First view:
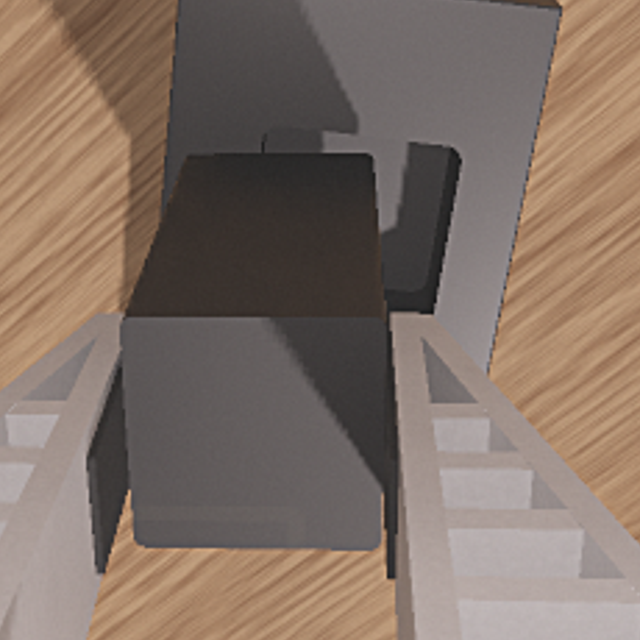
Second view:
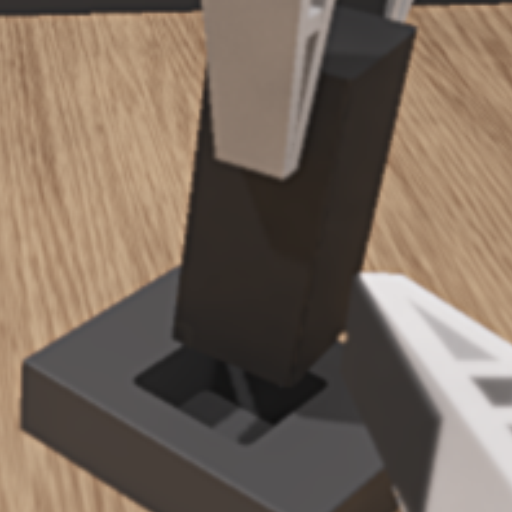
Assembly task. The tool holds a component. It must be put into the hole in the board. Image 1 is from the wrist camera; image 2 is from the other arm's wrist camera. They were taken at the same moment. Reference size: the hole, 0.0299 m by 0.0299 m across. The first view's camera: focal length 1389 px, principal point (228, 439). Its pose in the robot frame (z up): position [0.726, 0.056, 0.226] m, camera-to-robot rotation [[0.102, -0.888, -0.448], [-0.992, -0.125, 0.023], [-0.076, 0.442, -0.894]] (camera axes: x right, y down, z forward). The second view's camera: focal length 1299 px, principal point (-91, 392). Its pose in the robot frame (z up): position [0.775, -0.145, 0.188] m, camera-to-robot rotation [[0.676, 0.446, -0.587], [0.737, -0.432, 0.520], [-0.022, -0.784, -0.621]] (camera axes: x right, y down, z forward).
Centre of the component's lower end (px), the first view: (279, 244)
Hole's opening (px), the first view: (349, 232)
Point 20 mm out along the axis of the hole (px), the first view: (350, 275)
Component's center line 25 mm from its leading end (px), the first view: (271, 304)
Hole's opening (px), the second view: (229, 382)
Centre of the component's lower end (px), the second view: (260, 331)
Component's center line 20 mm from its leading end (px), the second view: (275, 250)
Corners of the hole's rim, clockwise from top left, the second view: (127, 381), (215, 323), (332, 383), (246, 448)
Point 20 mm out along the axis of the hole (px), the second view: (243, 302)
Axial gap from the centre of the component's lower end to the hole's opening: 7 mm
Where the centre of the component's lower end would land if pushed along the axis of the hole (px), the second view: (255, 358)
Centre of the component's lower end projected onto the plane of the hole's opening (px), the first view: (281, 230)

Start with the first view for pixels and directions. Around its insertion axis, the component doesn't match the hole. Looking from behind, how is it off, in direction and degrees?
Counter-clockwise by 7°

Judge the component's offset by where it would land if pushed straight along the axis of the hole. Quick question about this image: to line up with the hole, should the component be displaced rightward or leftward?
It should be displaced rightward.

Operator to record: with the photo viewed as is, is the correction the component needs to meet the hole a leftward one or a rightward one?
Rightward
